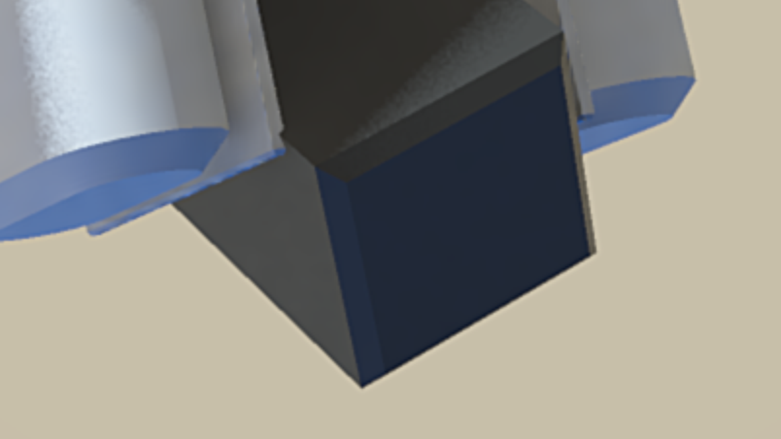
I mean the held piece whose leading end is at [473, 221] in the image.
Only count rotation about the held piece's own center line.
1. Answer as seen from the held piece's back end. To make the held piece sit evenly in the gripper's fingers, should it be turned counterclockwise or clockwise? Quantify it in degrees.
25 degrees counterclockwise
